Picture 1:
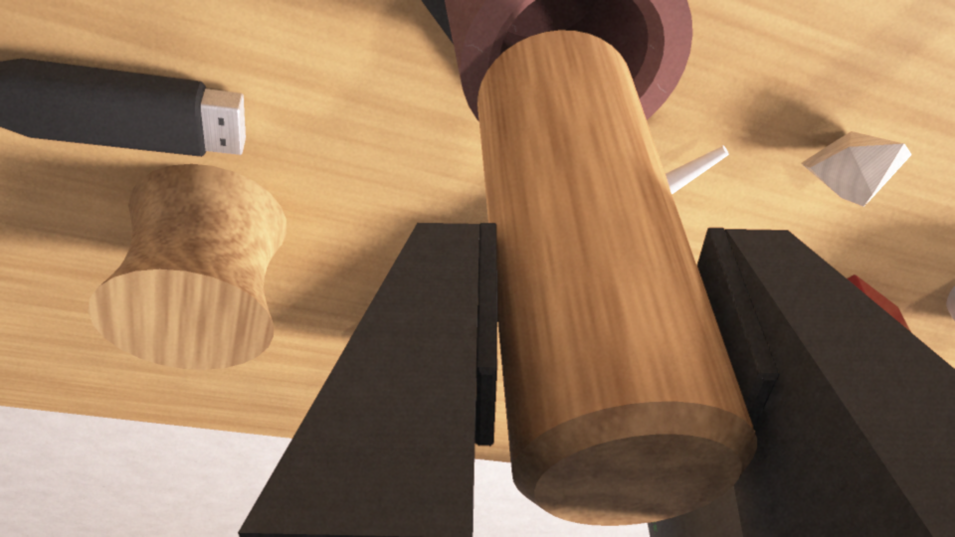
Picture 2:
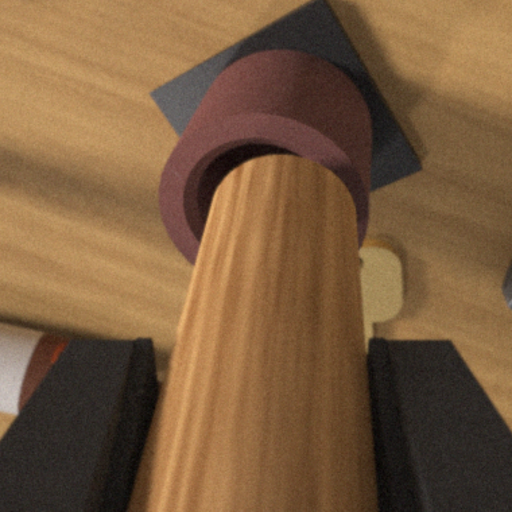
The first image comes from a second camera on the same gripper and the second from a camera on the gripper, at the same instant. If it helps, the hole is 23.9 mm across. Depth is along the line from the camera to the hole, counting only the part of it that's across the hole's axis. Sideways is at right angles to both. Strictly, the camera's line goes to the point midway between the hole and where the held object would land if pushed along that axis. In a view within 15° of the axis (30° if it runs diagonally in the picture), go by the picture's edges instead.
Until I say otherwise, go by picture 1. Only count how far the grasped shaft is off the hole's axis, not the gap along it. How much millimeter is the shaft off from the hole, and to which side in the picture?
5 mm to the left
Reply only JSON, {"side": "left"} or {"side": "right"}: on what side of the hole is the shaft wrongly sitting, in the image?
{"side": "left"}
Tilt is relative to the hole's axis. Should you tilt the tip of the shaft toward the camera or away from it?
toward
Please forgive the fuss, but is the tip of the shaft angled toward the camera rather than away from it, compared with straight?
No
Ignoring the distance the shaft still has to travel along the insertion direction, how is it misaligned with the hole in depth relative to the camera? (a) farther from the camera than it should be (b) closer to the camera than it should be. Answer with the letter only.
a
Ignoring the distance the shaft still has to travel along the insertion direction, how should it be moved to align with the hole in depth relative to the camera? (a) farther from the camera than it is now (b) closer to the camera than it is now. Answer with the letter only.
b
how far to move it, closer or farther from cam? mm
closer, 1 mm
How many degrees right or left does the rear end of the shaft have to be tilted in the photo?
4° right.
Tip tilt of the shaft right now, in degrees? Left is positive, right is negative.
-4°
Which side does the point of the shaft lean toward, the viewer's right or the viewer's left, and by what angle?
The viewer's right, 4°
